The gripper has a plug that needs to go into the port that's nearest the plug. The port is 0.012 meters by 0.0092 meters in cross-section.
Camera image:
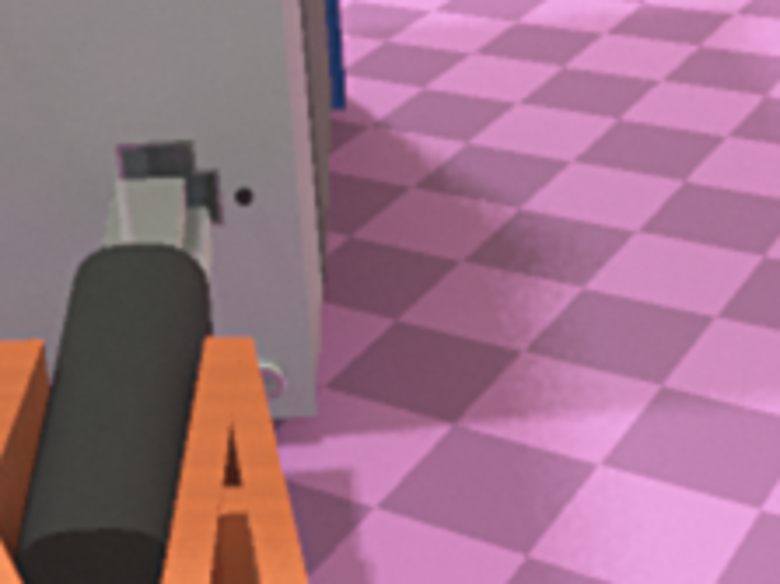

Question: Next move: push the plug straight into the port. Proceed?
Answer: No. Tilt the plug's tail end 3 degrees left, pivoting on its tip. Twist it 2 degrees counterclockwise, as seen from its tail end. Then guide it straight in.

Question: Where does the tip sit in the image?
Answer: (154, 230)

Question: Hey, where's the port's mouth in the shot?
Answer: (162, 200)

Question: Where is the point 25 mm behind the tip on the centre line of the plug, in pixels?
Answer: (136, 368)

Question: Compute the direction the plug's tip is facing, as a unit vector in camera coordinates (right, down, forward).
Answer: [-0.01, -0.55, 0.84]

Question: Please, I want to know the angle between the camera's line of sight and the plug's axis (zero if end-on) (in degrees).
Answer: 28 degrees

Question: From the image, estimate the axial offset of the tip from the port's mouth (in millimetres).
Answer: 7.0 mm

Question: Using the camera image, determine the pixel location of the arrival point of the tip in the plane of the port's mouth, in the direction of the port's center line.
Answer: (162, 200)

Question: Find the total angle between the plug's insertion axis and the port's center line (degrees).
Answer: 3 degrees
